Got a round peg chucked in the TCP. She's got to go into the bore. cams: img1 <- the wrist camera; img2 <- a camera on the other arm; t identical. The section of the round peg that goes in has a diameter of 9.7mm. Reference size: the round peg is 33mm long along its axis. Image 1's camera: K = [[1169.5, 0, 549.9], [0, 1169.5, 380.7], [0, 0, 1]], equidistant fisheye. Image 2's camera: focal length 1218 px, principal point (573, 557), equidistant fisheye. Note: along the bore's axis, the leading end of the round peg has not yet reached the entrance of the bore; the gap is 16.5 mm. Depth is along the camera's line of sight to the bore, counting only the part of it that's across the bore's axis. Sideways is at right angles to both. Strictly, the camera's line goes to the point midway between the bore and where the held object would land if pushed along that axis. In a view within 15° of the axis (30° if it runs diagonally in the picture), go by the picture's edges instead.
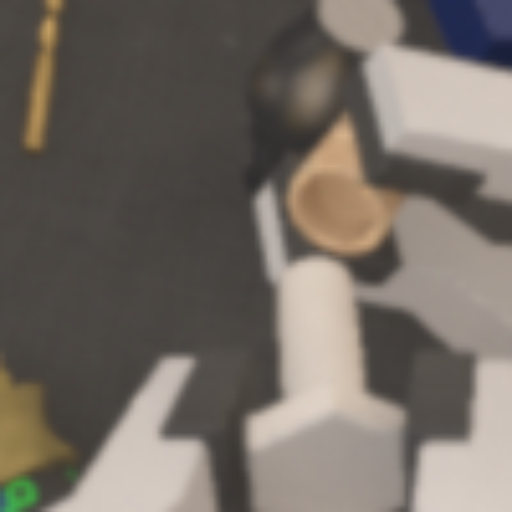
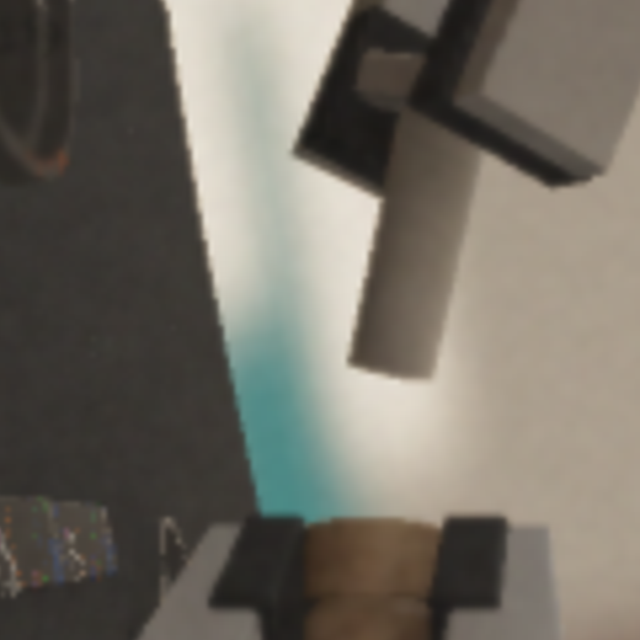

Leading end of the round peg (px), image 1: (315, 288)
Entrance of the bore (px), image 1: (335, 211)
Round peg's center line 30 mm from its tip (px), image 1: (330, 459)
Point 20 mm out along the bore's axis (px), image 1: (276, 294)
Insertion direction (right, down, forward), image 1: [0.24, -0.64, 0.73]
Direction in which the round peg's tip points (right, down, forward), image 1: [-0.20, -0.69, 0.70]
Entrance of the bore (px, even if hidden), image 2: (375, 527)
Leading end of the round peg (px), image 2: (389, 371)
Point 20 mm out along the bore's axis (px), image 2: (380, 350)
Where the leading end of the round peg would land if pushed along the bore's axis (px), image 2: (385, 522)
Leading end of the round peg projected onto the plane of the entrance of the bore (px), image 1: (360, 219)
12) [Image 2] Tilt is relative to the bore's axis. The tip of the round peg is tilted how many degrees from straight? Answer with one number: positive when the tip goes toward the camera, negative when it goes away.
-24.3°
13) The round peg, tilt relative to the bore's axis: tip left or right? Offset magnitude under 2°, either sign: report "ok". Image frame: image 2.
Left
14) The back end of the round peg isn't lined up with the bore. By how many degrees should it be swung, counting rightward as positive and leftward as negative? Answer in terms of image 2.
-9.4°
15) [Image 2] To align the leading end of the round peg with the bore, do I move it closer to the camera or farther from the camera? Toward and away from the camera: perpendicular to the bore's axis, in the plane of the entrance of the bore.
Farther
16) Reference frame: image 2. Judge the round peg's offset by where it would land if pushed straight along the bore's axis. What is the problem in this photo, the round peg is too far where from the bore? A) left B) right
B
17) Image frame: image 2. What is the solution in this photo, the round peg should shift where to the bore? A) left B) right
A
